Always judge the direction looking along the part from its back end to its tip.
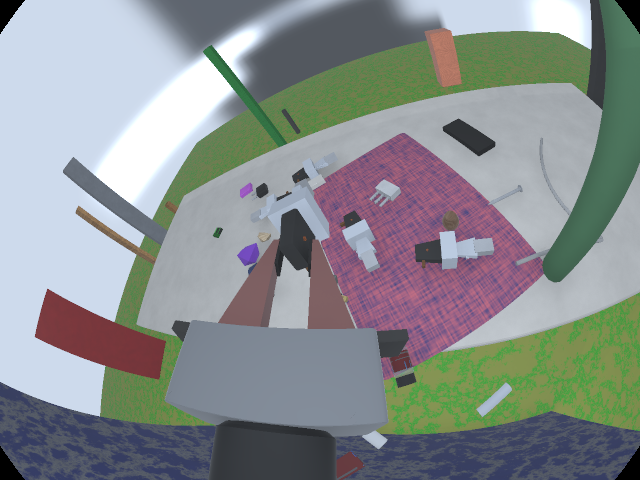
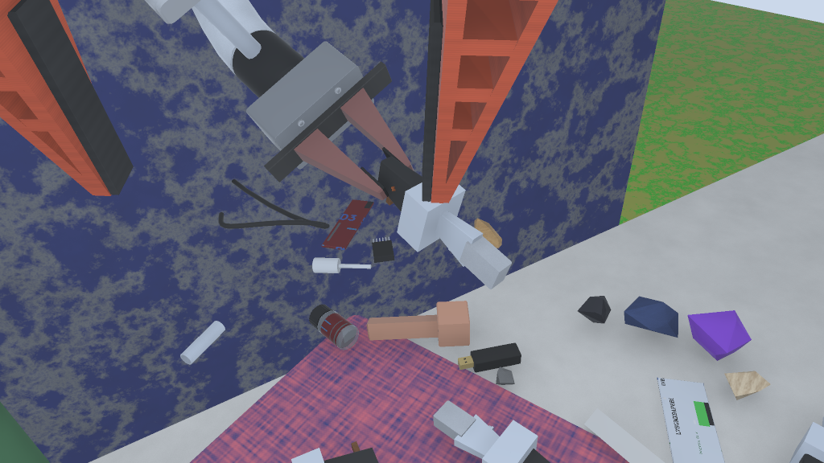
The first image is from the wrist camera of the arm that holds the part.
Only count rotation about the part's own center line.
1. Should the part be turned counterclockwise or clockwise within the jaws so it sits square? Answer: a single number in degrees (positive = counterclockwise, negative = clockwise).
-28
